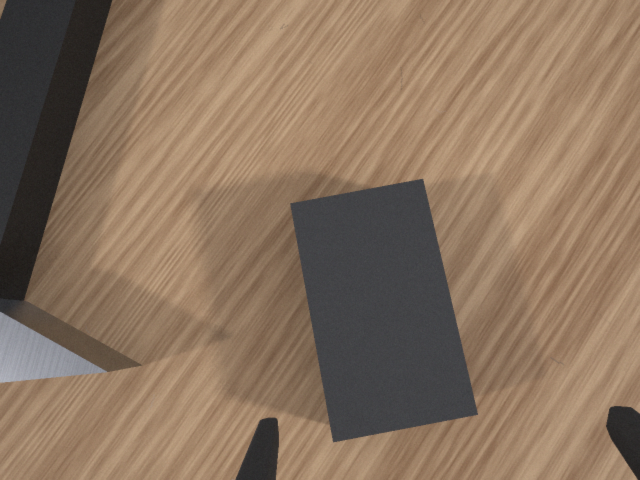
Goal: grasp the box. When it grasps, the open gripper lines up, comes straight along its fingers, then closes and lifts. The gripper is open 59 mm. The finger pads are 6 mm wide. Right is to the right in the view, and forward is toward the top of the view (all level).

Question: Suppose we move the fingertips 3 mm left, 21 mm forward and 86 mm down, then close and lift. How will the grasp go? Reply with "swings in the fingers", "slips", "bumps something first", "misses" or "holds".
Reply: holds
